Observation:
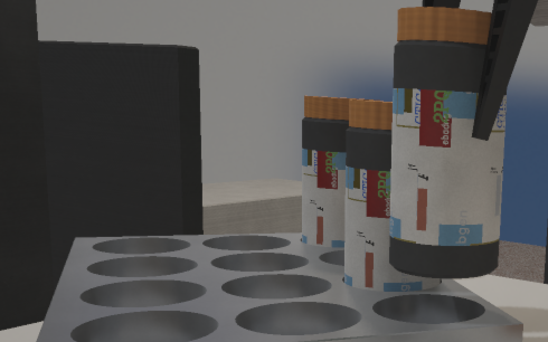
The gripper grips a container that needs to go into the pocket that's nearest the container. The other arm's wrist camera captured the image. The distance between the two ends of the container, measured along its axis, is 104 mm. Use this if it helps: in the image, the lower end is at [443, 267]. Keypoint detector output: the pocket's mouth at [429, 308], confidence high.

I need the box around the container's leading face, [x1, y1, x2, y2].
[394, 257, 493, 278]
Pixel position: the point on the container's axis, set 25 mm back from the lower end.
[446, 209]
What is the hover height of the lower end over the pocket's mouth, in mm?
18.1 mm
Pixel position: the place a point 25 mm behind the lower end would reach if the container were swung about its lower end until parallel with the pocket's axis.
[446, 209]
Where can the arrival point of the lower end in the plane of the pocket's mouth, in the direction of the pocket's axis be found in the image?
[442, 308]
